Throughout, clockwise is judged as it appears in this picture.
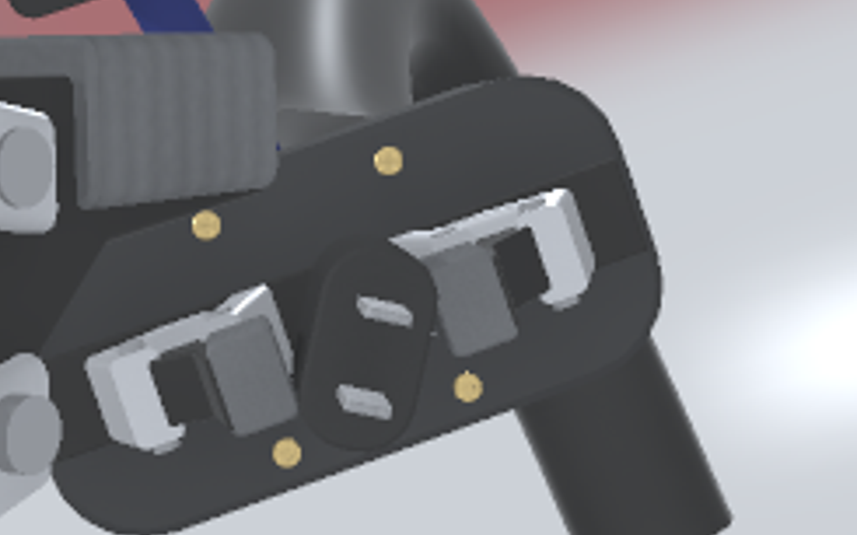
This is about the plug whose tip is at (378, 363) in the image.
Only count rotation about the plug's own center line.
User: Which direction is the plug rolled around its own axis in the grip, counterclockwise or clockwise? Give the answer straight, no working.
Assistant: clockwise

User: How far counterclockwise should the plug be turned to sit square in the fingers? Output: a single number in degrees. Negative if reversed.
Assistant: 31.9
